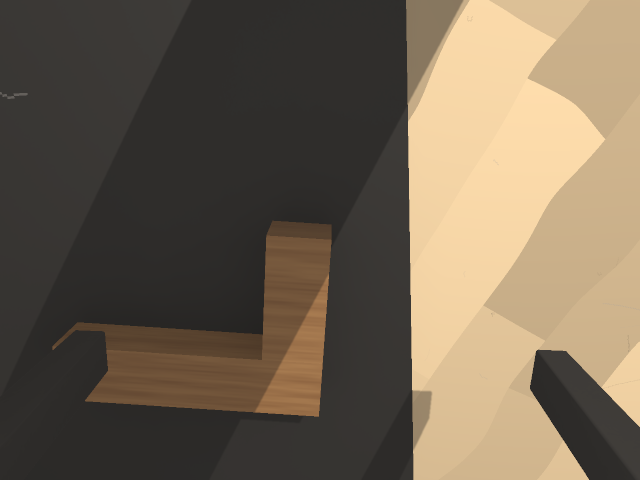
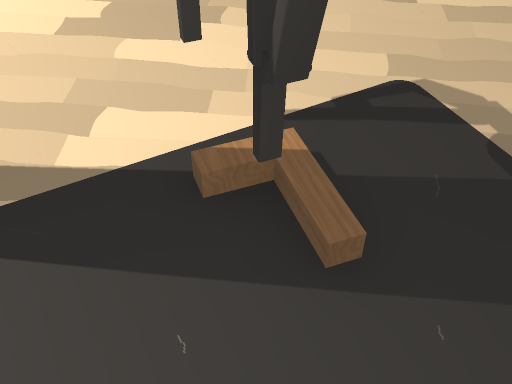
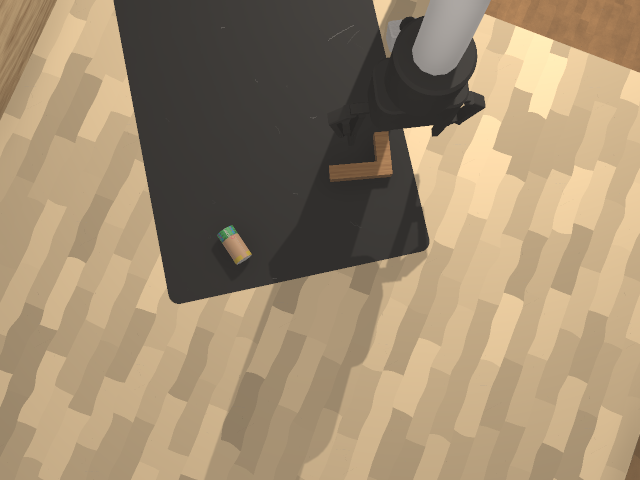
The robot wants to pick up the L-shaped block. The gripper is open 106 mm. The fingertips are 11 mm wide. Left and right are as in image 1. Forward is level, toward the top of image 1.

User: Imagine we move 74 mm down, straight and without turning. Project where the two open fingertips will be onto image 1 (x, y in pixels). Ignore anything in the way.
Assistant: (184, 258) and (462, 269)

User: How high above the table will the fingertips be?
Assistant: -18 mm

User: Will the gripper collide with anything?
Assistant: Yes
